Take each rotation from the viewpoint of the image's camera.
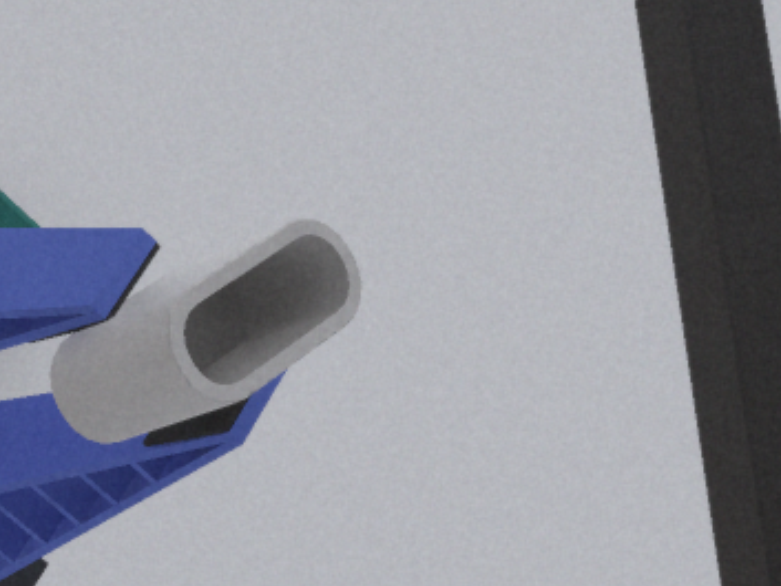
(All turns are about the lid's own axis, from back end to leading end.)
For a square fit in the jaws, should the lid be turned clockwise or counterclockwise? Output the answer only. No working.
counterclockwise

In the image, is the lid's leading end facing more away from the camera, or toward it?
toward
